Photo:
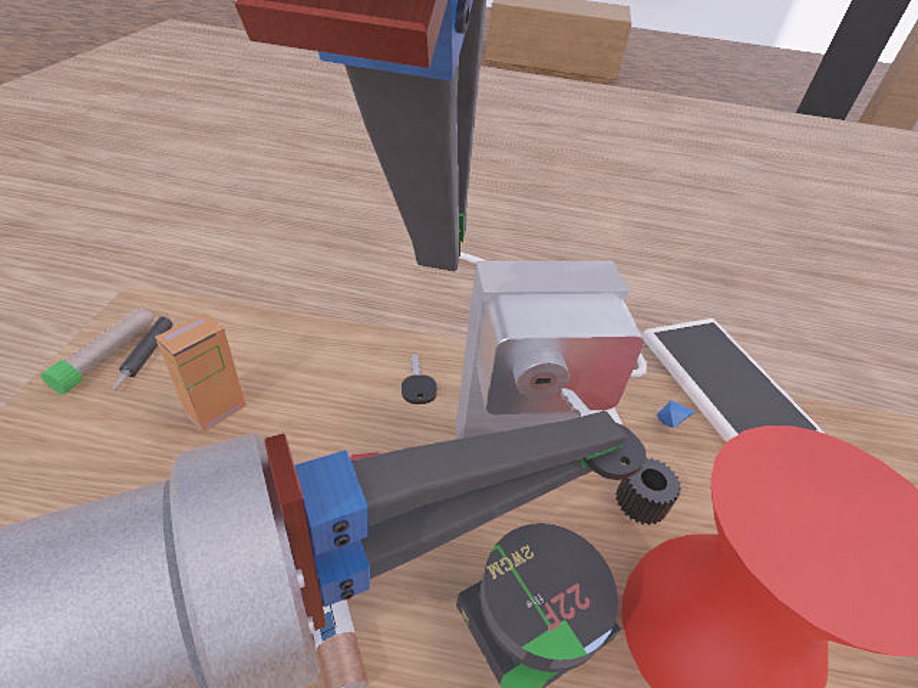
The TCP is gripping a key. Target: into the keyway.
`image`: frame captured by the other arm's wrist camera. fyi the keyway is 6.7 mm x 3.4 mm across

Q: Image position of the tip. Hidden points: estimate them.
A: (562, 390)
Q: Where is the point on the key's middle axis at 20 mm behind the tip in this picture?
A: (590, 424)
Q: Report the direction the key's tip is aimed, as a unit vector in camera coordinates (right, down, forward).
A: [-0.45, -0.63, 0.63]
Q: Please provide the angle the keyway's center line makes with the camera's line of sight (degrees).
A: 50
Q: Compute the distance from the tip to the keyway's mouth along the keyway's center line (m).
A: 0.0061
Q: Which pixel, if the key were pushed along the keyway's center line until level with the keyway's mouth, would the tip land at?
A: (559, 380)
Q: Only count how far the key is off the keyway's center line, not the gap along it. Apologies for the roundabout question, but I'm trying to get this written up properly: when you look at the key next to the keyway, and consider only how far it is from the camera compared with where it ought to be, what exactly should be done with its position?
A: Move it closer to the camera
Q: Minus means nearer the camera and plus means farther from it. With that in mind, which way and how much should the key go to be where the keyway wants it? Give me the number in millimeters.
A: -2.9 mm
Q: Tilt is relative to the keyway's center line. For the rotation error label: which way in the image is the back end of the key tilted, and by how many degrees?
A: Right, 19°
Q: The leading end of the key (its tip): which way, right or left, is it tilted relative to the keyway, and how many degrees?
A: Left, 19°
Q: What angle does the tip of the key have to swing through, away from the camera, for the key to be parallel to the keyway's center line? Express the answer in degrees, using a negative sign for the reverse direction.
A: 8
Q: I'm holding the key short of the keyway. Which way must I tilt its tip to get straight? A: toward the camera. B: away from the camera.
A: B
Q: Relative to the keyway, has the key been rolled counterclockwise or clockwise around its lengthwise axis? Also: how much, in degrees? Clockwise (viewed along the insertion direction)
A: Can't tell exactly from this view: somewhere between 17° clockwise and 21° counterclockwise. A closer look or another angle would help.
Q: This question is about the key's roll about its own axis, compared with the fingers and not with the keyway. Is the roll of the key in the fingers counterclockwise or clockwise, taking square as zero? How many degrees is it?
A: Hard to tell from this view: somewhere between 17° clockwise and 21° counterclockwise. I'd look again from closer, or from another side.
